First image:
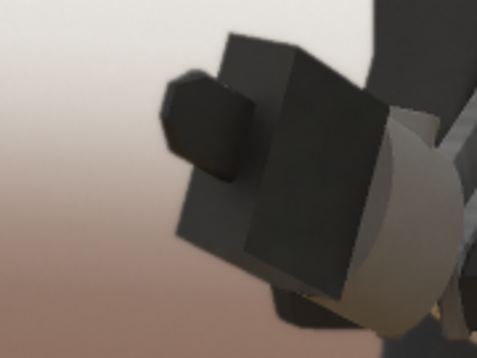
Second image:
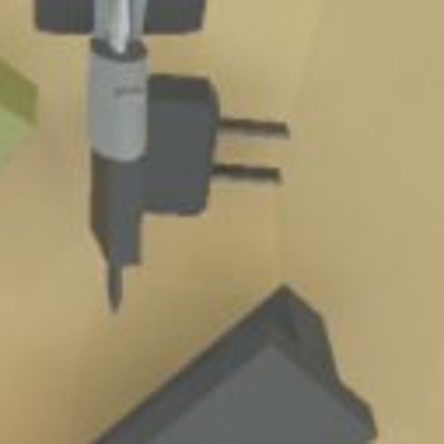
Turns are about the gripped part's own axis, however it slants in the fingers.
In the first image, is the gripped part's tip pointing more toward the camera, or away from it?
toward
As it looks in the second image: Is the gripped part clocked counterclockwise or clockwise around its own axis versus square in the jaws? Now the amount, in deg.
11 deg counterclockwise
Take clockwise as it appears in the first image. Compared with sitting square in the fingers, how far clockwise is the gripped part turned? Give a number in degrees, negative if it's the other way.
11
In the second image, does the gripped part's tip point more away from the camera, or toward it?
away
